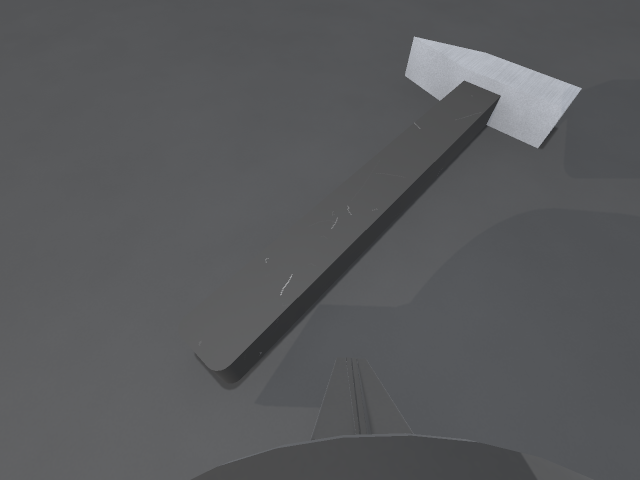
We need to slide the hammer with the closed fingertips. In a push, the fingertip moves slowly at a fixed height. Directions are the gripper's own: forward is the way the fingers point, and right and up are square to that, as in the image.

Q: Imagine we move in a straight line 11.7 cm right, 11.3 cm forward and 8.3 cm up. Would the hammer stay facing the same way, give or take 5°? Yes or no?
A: No
